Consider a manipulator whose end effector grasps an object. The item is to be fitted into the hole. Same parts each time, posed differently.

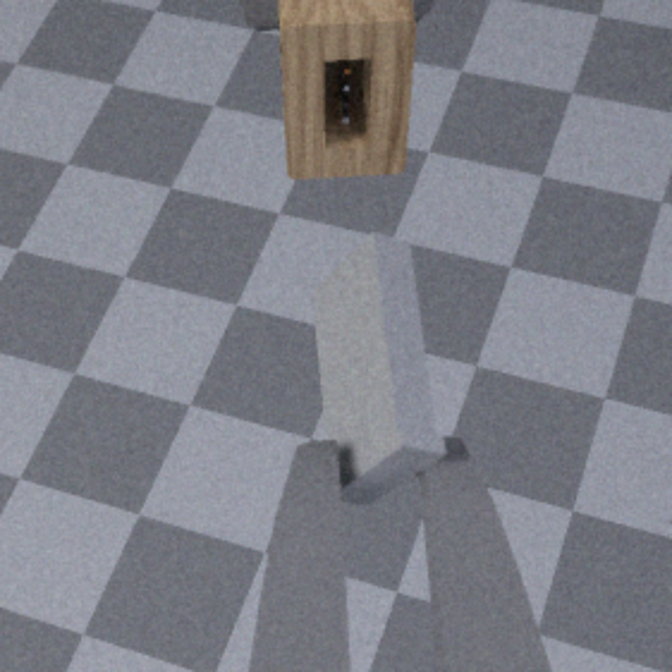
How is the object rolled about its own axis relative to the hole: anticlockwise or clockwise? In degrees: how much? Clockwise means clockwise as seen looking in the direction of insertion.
clockwise, 31.4 degrees
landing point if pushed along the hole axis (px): (345, 120)

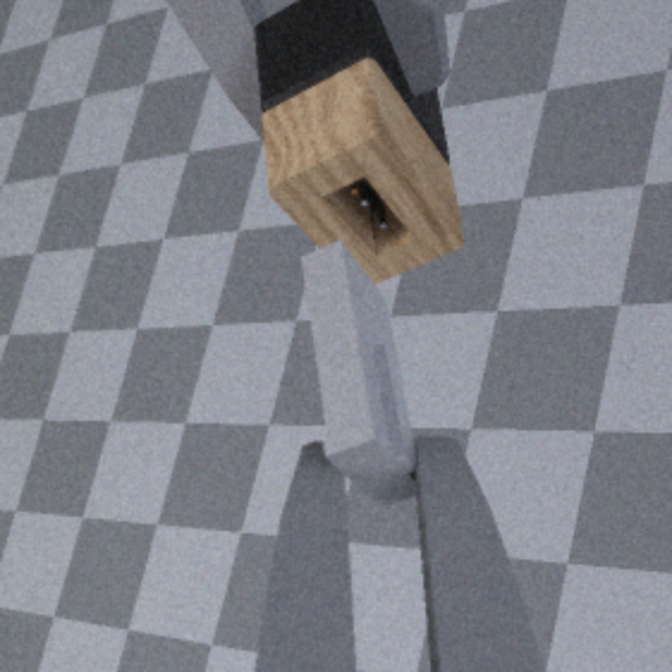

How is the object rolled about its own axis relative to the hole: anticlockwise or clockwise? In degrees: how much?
clockwise, 4.1 degrees
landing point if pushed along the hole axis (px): (336, 211)

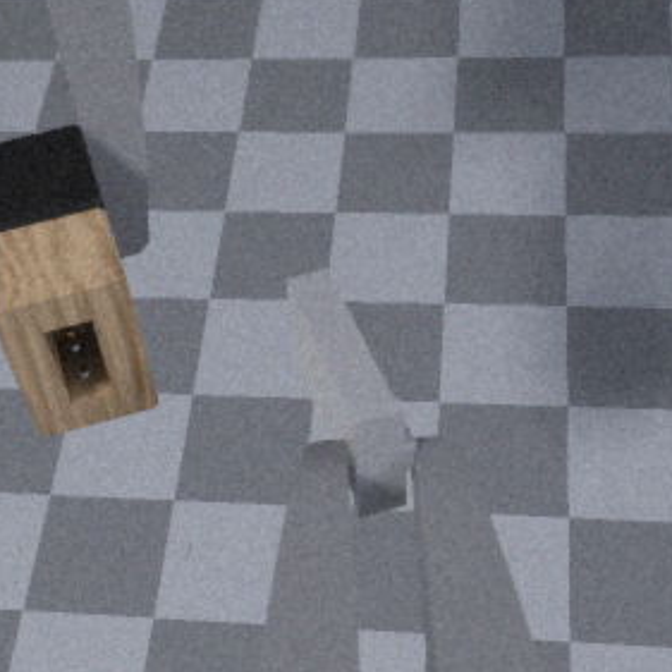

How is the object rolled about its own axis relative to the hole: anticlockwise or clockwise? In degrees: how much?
clockwise, 1.3 degrees
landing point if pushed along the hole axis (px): (306, 308)

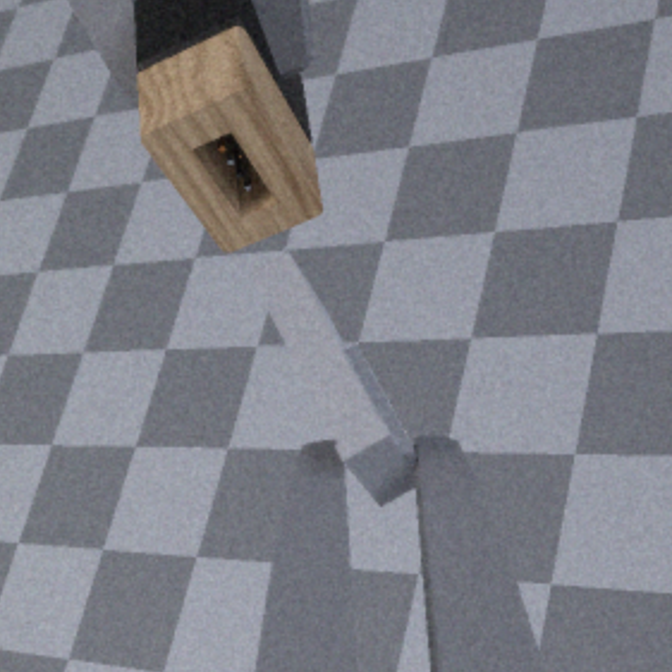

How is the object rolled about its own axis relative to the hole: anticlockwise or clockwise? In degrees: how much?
clockwise, 2.7 degrees
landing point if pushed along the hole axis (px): (268, 146)

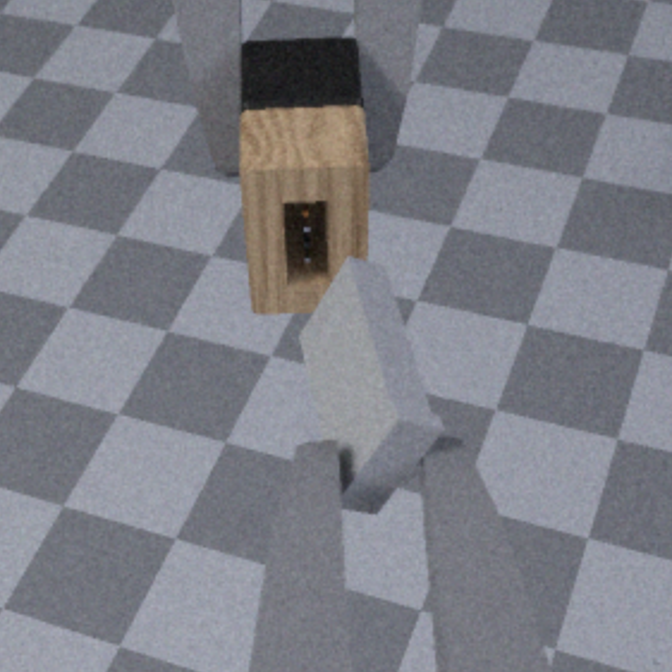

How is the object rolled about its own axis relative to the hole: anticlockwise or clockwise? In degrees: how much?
clockwise, 28.0 degrees
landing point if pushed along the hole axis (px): (336, 232)

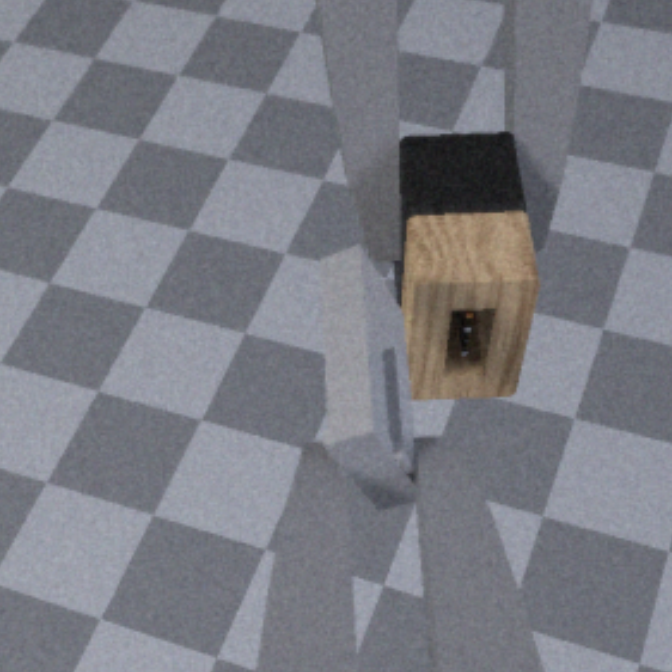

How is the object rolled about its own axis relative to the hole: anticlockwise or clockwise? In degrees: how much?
anticlockwise, 25.0 degrees
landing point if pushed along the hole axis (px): (361, 262)

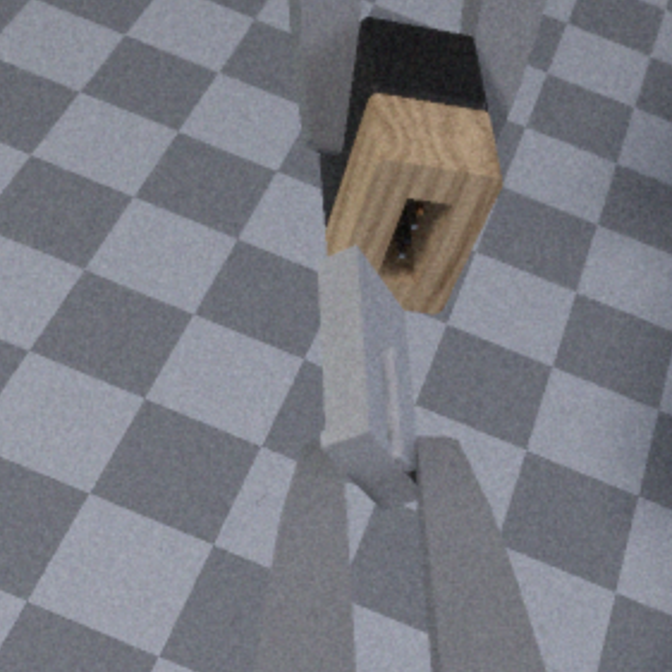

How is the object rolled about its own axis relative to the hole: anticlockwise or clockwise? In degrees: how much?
anticlockwise, 42.3 degrees
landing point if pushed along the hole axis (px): (356, 230)
